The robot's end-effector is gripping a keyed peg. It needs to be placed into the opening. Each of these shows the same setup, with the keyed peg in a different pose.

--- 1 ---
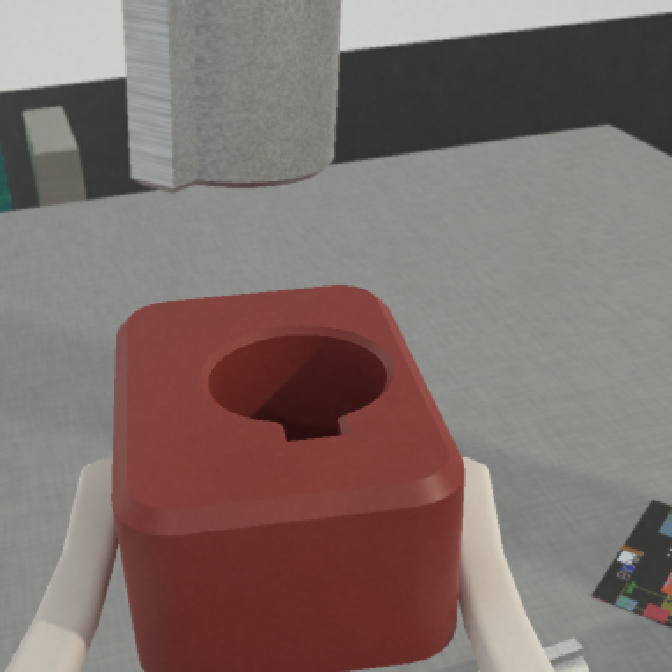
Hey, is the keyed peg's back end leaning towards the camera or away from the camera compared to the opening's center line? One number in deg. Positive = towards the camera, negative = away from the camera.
-2
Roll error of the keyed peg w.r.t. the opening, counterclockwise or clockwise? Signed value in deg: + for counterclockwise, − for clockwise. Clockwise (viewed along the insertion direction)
-42

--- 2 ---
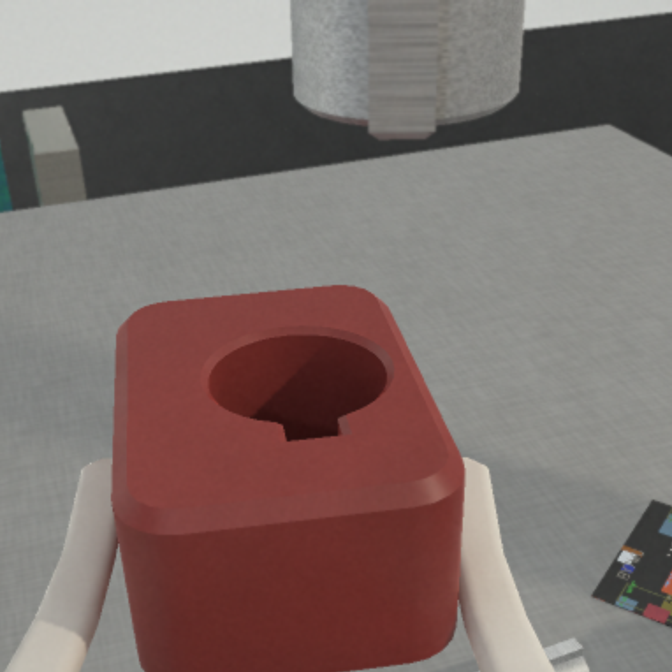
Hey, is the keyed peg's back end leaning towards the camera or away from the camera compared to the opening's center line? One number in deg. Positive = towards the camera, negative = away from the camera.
0
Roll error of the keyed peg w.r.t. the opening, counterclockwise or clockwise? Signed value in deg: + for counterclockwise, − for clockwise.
-14

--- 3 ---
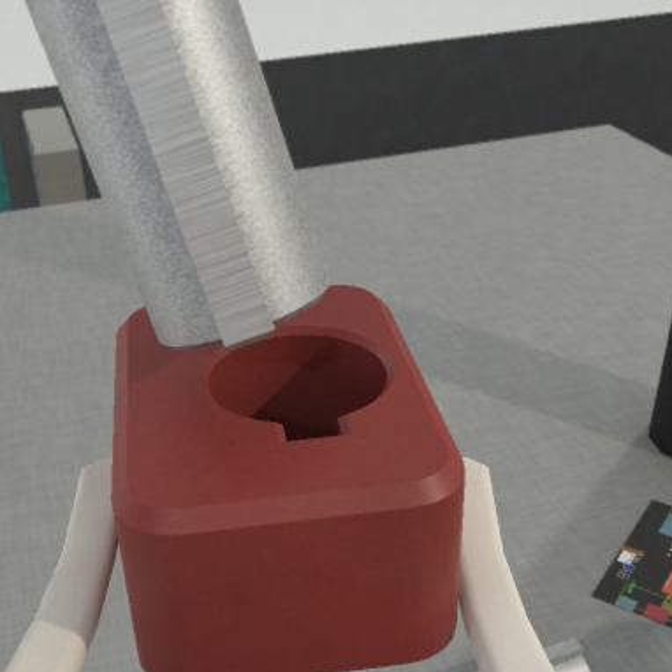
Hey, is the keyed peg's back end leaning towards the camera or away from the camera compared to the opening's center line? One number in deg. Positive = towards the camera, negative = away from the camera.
-12
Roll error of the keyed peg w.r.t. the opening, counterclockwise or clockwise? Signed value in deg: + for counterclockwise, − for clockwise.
0

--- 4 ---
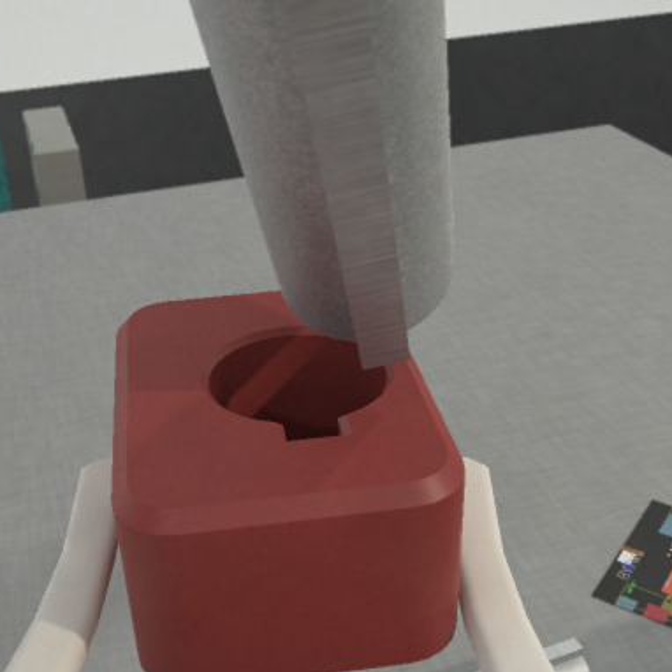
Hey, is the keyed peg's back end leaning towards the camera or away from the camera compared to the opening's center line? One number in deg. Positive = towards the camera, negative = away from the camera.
32
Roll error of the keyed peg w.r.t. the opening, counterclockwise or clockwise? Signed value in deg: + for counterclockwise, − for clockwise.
-3

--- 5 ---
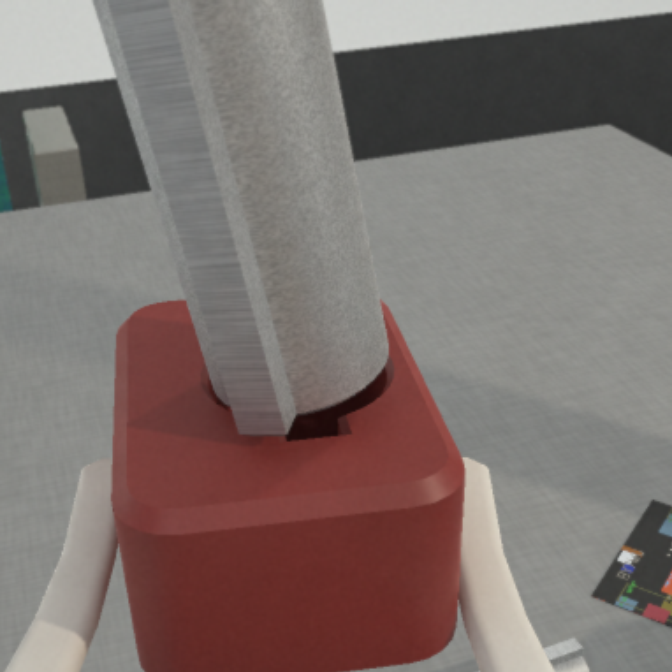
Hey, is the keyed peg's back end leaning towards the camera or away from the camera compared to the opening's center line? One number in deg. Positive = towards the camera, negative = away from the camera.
2
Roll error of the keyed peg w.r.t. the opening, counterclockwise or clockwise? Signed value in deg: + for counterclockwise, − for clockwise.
-25

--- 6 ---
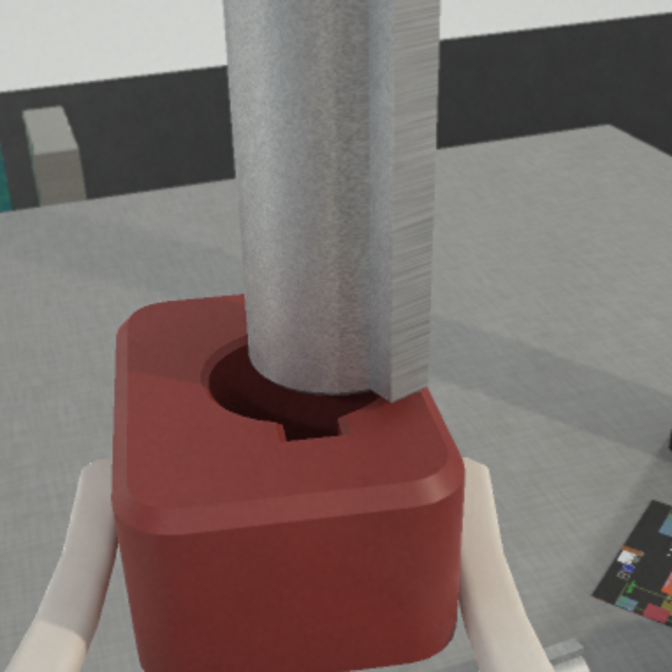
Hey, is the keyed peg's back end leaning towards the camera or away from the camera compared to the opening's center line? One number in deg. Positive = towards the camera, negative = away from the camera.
0
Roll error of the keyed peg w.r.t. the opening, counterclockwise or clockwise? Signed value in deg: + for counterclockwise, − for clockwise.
28

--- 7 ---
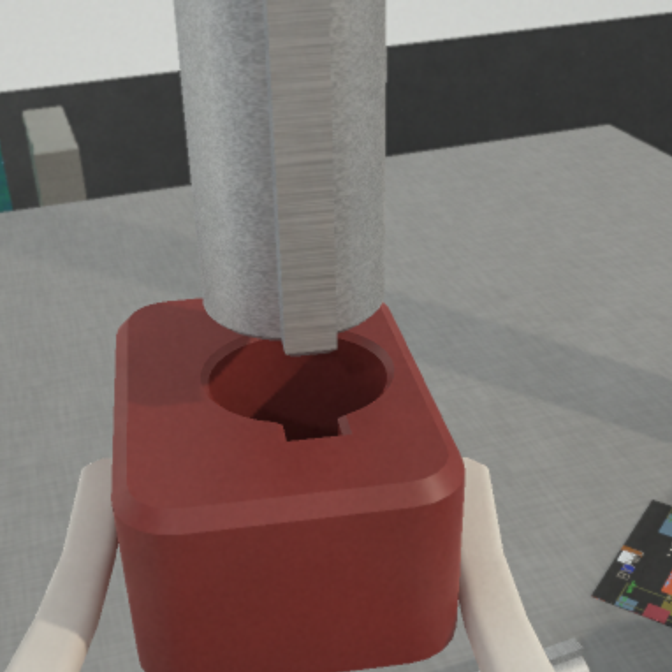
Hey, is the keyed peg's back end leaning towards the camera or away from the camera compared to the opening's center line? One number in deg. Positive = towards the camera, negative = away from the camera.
0
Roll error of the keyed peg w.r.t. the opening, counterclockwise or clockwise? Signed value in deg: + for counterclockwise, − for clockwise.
0

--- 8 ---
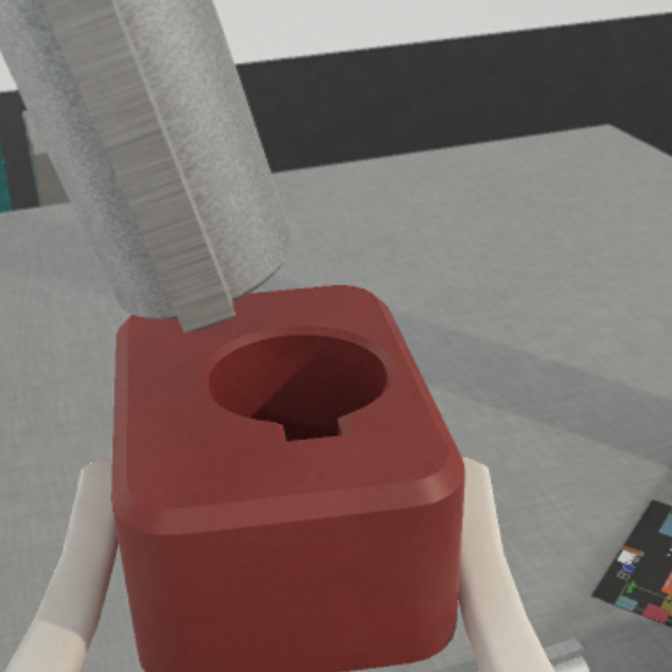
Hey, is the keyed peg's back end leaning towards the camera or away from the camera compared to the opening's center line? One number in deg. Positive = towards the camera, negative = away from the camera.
3
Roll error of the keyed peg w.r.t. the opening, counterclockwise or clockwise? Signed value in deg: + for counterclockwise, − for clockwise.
-1
